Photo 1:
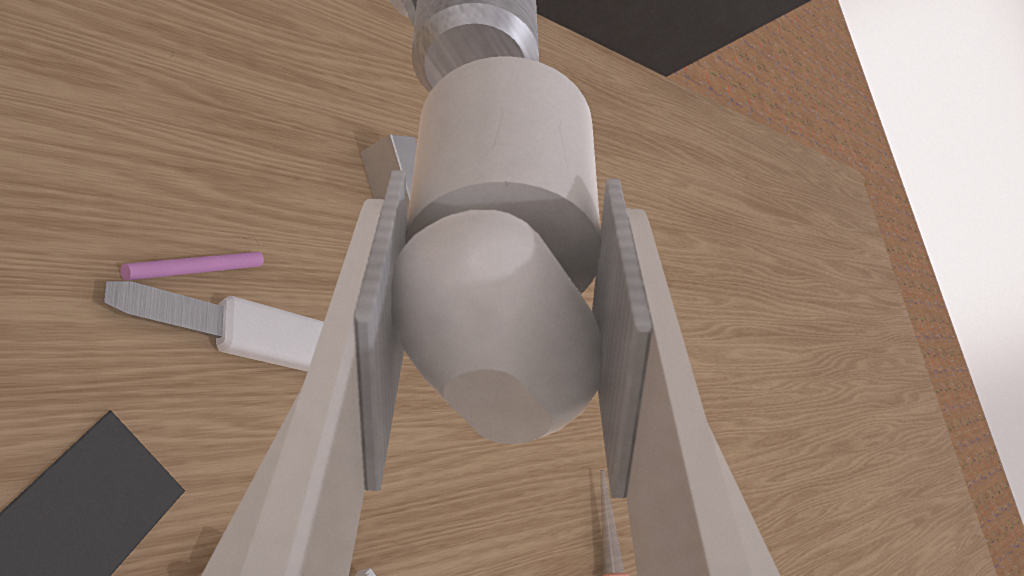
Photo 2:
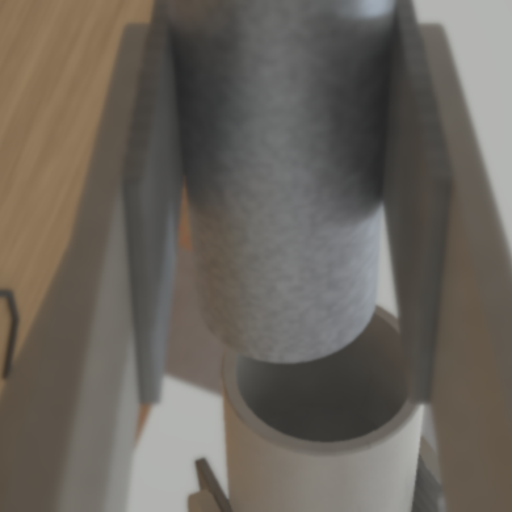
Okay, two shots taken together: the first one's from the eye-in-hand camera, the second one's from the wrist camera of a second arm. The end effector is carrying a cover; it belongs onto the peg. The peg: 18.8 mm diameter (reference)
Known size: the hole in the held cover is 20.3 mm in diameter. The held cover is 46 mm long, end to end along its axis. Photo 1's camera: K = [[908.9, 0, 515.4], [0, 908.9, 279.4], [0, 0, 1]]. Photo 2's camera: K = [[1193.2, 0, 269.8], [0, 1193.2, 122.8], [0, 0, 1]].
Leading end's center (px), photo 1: x=506, y=128
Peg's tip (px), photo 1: x=475, y=67
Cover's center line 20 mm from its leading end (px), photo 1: x=503, y=231
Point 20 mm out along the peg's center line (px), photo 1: x=473, y=158
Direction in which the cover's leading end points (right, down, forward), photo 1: [0.01, -0.74, 0.68]
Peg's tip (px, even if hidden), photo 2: x=286, y=301
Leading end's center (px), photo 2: x=323, y=366
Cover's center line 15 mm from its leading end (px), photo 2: x=321, y=445
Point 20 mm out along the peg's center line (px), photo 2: x=288, y=412
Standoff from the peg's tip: 13.7 mm
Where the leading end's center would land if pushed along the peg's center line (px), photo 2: x=324, y=288
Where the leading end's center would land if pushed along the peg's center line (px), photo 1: x=505, y=68
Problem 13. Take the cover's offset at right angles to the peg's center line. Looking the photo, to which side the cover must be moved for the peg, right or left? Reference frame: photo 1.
Left
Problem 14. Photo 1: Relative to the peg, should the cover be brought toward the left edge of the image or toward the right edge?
It should be brought toward the left edge.
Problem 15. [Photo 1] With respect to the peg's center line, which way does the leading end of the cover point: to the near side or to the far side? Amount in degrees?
2° to the far side
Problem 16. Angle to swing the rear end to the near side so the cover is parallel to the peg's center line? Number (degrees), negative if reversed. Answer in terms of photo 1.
-2
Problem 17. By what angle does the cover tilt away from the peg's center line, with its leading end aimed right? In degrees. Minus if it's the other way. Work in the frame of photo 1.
1
